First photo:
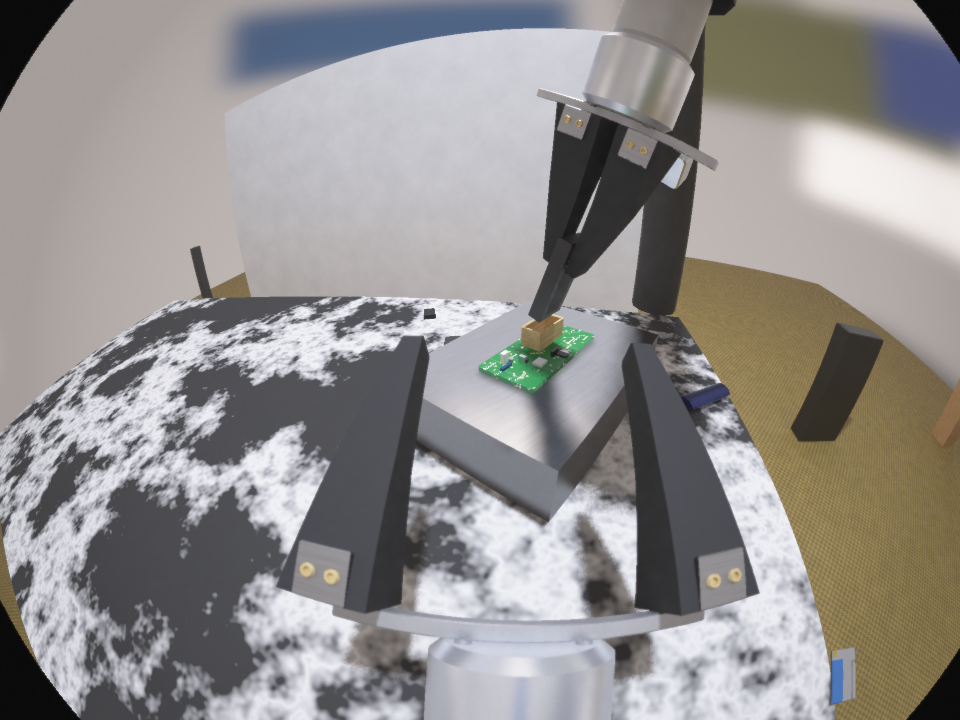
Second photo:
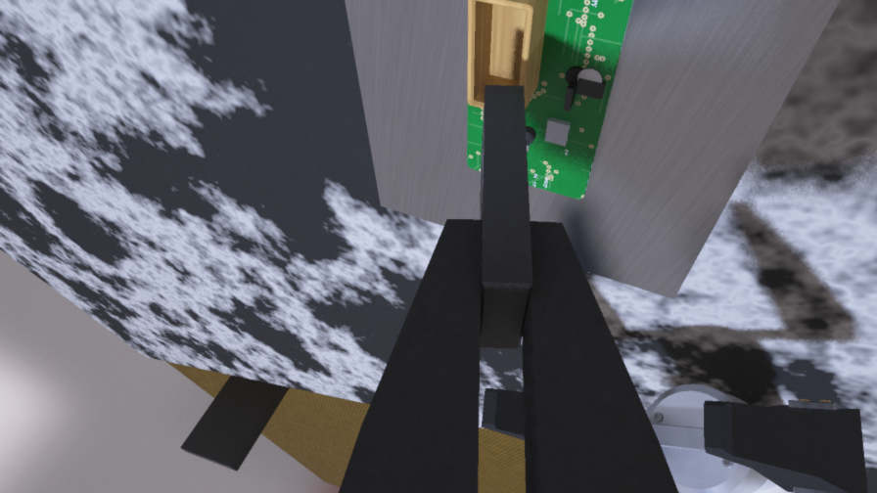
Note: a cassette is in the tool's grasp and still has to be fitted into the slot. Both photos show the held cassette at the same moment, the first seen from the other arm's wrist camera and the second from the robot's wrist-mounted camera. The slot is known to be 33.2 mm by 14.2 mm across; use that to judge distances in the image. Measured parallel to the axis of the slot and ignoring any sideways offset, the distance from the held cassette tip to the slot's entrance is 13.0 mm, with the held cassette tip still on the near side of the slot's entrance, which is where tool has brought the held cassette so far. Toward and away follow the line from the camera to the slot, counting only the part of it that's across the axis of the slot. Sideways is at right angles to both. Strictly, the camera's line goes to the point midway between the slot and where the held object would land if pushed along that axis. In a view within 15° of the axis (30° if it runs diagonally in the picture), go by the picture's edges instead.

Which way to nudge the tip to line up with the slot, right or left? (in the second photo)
Left

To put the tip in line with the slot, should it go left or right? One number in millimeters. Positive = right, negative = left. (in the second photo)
-10.4

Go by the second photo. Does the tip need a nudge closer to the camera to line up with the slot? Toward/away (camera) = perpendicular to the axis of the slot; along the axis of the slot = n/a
Yes

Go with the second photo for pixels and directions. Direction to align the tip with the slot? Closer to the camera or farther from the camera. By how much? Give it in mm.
Closer, 8.0 mm

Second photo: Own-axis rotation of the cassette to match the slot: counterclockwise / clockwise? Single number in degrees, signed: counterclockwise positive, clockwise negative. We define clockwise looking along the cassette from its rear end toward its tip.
1

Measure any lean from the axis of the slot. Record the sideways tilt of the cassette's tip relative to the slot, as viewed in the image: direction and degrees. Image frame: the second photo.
Left, 19°

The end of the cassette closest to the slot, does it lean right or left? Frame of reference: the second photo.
It leans left.

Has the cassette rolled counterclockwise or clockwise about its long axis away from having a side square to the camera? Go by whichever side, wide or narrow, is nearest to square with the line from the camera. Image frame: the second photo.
Clockwise
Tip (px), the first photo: [544, 313]
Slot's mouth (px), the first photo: [543, 321]
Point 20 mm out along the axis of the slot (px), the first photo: [544, 298]
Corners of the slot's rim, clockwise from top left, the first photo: [524, 326], [546, 313], [561, 317], [540, 331]
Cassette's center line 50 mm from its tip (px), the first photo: [568, 255]
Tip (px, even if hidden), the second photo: [500, 125]
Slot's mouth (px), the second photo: [496, 61]
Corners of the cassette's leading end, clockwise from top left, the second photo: [487, 85], [520, 86], [512, 159], [483, 159]
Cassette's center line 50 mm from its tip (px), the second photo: [502, 269]
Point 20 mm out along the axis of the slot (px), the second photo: [470, 102]
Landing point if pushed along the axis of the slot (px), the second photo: [515, 98]
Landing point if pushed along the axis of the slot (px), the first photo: [543, 328]
